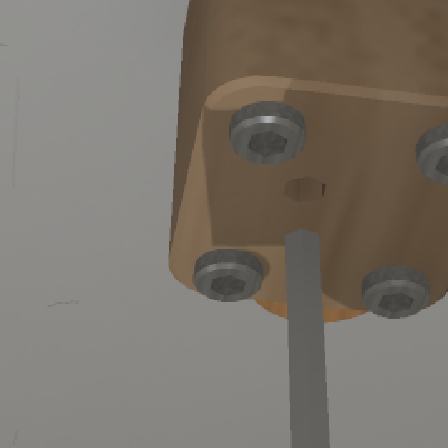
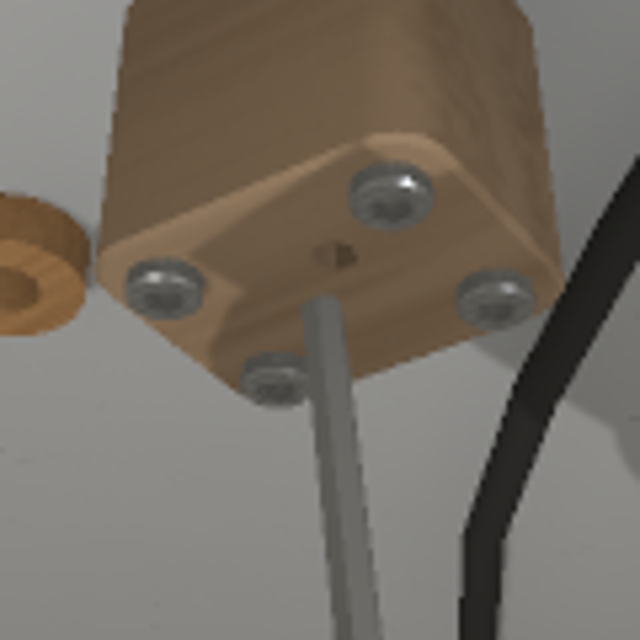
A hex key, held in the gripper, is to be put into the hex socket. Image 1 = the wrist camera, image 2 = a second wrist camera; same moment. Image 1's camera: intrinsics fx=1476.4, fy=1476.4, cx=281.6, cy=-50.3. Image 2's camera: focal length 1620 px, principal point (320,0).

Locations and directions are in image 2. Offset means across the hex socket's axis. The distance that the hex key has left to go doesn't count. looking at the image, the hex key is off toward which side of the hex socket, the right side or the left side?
the left side

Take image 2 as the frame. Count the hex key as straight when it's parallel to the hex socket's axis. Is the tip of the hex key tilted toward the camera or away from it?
away

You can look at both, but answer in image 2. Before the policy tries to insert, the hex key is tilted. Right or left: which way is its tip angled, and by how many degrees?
Left, 5 degrees

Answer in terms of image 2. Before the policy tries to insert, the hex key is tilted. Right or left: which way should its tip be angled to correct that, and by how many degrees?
Right, 5 degrees

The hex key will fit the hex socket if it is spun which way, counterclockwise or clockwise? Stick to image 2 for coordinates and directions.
clockwise
